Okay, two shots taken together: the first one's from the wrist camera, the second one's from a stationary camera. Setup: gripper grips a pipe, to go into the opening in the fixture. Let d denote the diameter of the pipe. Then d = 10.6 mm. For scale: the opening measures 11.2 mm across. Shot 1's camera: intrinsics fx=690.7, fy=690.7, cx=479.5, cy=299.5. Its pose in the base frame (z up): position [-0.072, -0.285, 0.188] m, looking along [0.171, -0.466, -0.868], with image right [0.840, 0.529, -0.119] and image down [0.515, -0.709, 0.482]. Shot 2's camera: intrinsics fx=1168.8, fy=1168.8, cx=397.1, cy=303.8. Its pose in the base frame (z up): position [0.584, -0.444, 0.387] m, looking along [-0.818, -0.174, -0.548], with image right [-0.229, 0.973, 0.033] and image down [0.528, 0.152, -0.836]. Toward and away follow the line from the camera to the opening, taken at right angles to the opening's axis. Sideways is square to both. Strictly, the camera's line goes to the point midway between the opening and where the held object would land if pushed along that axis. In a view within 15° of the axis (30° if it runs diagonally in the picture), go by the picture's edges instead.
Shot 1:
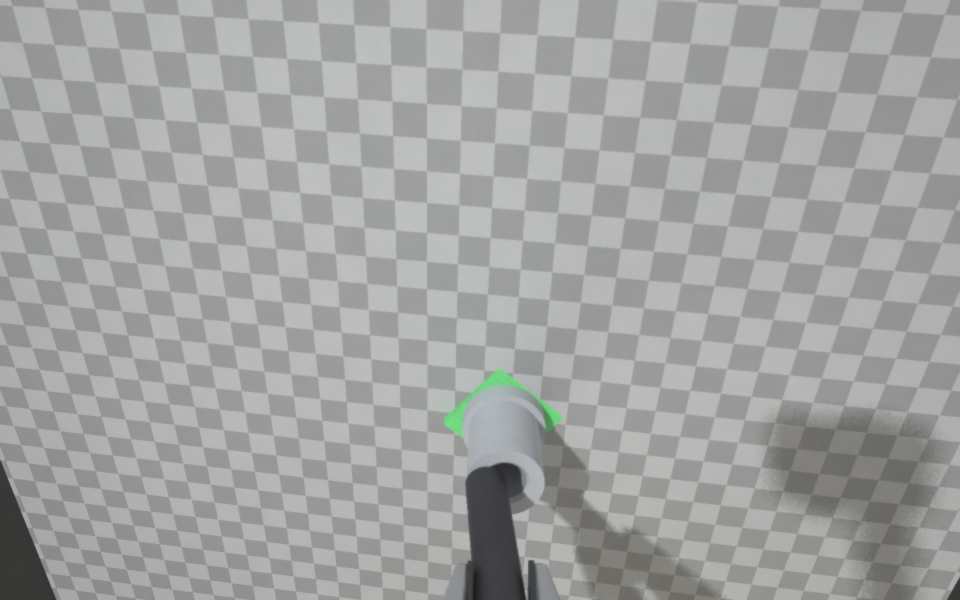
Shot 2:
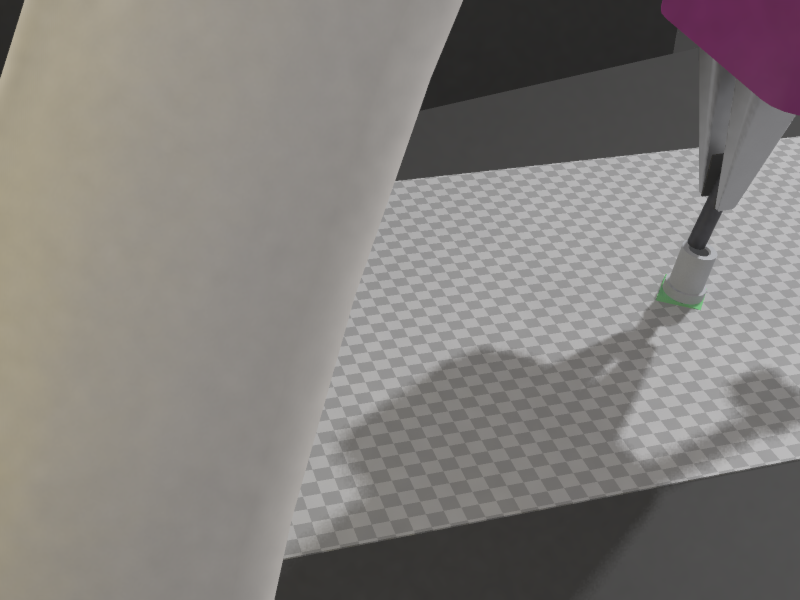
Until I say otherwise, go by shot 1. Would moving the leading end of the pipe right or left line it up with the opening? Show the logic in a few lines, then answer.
Tip at (485, 483), opening at (505, 483)
Gap along the axis ≈ 0.6 mm
Pushed straight in, it lands at (485, 482)
Its miss has a component of 19.4 px left
Scale that way ≈ 3.9 px/mm
Offset = 19.4 / 3.9 = 5.0 mm
So: Right
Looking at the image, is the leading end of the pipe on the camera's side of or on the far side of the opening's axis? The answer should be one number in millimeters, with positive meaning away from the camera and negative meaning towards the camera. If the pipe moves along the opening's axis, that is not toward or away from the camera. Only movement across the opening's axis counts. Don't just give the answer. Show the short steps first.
Shot 1: tip at (485, 483), opening at (505, 483)
Shot 2: tip at (696, 243), opening at (699, 249)
Let g be the gap along the axis, d the offset away from shot 1's camera, and s the offset to the right in shot 1
s ≈ -5.0 mm
In shot 1 it looks 0.0 mm out along the axis: 0.6 g + 0.8 d + 0.02 s = 0.0
In shot 2 it looks 2.4 mm out along the axis: 0.87 g - 0.33 d - 0.36 s = 2.4
Solving: g = 0.6 mm, d = -0.3 mm
So: -0.3
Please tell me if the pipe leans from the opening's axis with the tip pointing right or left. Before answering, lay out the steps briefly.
Tip at (485, 483)
30 mm back along its center line: (496, 570)
If it were straight, that would be at (484, 570)
The difference has a component of 12.4 px right
At about 4.64 px/mm, that's 12.4 / 4.64 = 2.7 mm
Its tail end leans asin(2.7 / 30) = 5° that way, so its tip points left
So: Left
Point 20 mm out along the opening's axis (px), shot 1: (506, 537)
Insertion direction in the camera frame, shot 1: [0.02, -0.38, 0.93]
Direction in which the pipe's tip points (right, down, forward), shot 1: [-0.07, -0.38, 0.92]
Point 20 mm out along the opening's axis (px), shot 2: (711, 220)
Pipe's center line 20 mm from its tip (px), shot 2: (709, 216)
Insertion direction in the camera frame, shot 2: [-0.18, 0.79, 0.59]
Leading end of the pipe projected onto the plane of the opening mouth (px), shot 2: (695, 244)
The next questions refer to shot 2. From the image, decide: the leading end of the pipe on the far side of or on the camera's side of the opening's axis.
Far side
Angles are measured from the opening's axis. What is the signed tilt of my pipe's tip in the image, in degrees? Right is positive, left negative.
-3°
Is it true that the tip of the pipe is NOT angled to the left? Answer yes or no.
no
